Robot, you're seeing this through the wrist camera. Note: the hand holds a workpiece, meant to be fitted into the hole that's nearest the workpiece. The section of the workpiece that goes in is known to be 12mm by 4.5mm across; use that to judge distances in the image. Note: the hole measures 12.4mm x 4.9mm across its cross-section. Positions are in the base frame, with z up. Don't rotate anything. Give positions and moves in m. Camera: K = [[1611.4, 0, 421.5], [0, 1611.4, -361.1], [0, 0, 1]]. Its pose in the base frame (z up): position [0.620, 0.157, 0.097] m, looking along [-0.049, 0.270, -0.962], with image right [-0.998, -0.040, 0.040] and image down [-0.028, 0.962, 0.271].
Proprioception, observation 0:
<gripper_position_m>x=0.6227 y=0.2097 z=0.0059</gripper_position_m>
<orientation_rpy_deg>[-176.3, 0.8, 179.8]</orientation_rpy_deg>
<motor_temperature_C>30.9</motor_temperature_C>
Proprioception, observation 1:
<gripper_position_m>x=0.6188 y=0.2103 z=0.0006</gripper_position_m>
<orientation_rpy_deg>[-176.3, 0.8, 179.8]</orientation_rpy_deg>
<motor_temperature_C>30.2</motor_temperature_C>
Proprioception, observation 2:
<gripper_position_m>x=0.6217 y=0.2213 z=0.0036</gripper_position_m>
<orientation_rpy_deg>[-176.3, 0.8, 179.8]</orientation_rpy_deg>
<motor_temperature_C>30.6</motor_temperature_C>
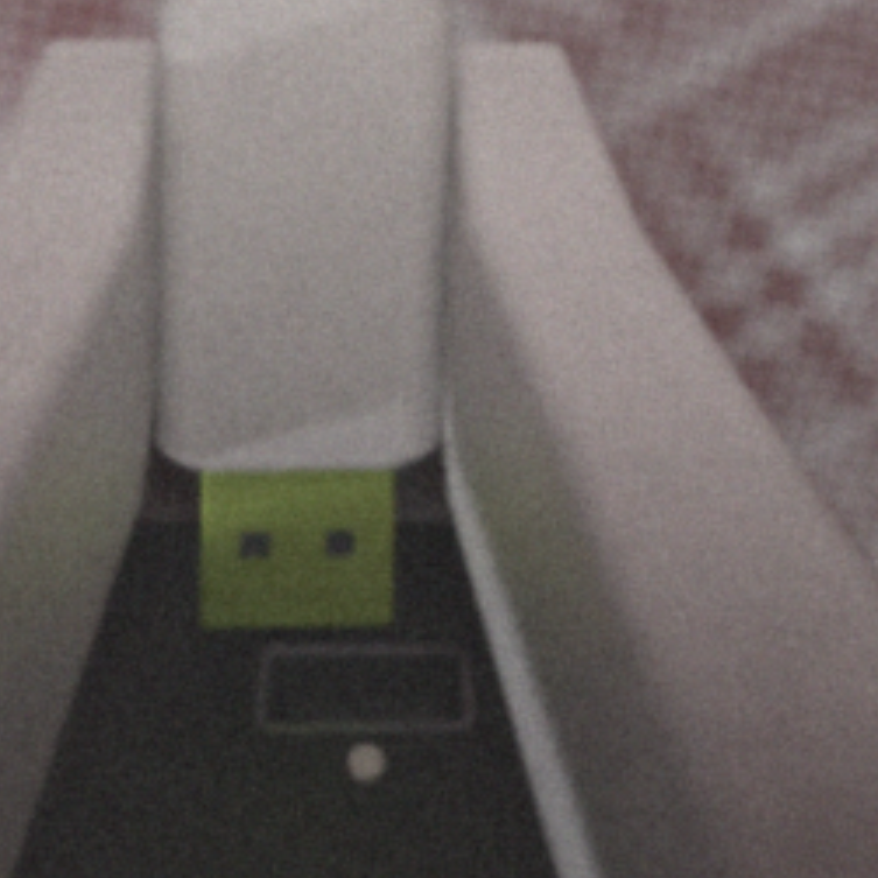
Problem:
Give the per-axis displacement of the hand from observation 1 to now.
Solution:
x=0.0029 y=0.0110 z=0.0030
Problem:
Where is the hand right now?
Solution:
x=0.6217 y=0.2213 z=0.0036
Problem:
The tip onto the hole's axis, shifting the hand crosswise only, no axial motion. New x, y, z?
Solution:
x=0.6172 y=0.2213 z=0.0059
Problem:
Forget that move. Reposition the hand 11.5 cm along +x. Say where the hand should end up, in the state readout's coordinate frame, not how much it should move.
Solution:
x=0.7367 y=0.2213 z=0.0036
